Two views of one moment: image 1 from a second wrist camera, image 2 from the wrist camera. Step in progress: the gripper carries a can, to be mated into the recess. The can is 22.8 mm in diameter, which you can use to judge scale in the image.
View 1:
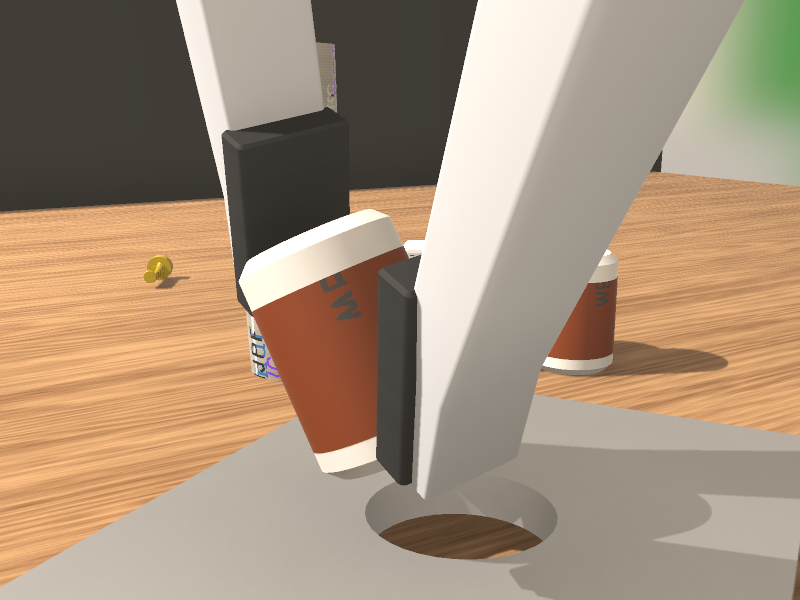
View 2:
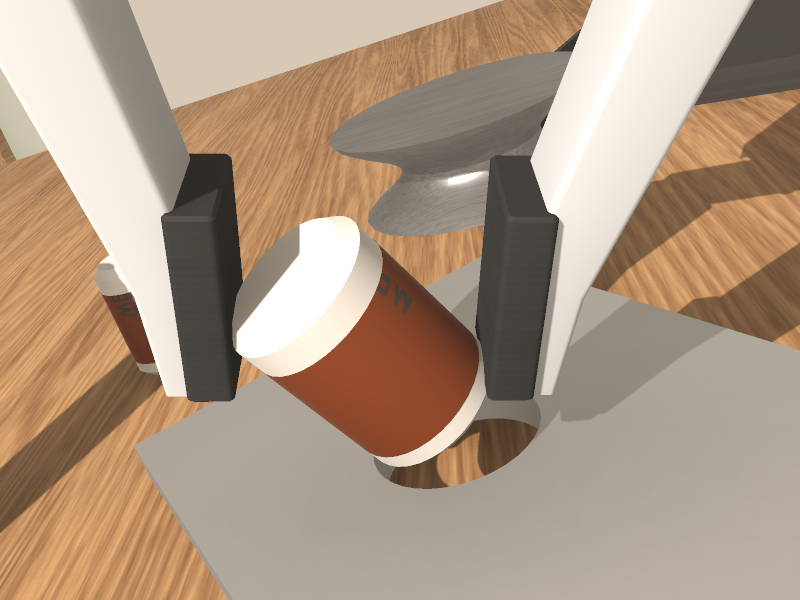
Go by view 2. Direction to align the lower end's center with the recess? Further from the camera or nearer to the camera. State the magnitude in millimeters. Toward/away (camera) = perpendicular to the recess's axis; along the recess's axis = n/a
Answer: 10.1 mm further
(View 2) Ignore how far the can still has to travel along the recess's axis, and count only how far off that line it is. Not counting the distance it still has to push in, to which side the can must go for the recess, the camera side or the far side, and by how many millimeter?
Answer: To the far side, 10.1 mm.
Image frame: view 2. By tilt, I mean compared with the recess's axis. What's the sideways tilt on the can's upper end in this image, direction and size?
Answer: Left, 24°
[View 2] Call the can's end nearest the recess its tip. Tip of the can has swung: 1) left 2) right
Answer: 2
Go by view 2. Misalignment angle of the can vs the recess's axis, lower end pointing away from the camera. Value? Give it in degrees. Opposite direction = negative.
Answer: 12
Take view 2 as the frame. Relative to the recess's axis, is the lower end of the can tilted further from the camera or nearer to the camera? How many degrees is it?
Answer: 12 deg further
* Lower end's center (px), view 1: (402, 448)
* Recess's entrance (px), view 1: (460, 511)
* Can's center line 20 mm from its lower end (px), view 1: (344, 317)
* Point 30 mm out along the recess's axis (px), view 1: (464, 314)
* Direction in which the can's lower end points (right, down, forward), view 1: [0.40, 0.92, 0.03]
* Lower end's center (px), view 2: (434, 404)
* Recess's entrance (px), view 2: (455, 432)
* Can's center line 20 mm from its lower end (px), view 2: (345, 328)
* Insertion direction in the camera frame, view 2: [0.31, 0.87, 0.39]
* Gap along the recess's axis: 12.0 mm
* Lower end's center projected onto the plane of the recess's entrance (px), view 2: (457, 469)
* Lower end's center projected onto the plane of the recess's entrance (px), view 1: (402, 528)
